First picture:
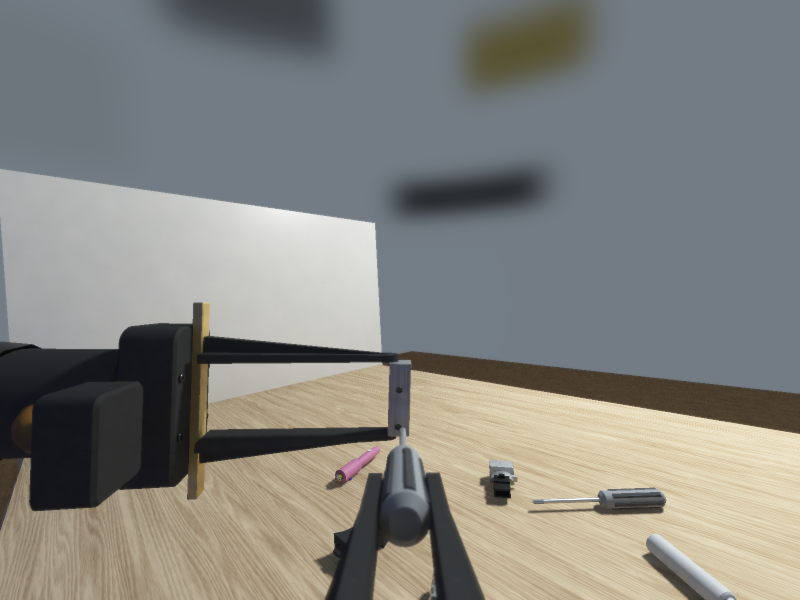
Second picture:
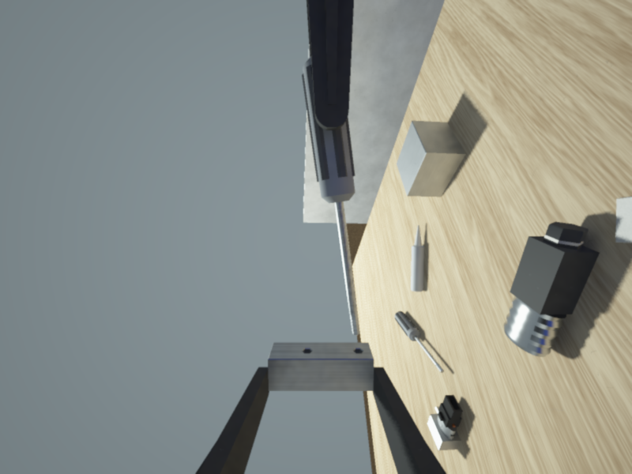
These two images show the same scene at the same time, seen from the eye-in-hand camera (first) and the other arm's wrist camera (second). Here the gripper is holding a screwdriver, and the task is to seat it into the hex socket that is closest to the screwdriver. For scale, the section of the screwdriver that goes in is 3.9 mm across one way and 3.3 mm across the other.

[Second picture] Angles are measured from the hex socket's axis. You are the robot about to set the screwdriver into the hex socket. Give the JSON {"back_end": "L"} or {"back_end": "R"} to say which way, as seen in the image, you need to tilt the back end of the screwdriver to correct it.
{"back_end": "R"}
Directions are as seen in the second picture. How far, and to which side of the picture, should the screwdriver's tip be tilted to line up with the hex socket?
8.1° to the left
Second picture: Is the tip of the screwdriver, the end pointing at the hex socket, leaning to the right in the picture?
Yes
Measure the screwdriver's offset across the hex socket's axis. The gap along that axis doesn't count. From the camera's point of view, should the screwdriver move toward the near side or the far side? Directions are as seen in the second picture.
Toward the near side.
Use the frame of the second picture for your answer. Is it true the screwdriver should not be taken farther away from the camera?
Yes
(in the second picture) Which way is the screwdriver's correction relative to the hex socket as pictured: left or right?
Right
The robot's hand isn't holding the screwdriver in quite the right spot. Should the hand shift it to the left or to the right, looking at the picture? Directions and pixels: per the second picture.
It should shift it to the right.
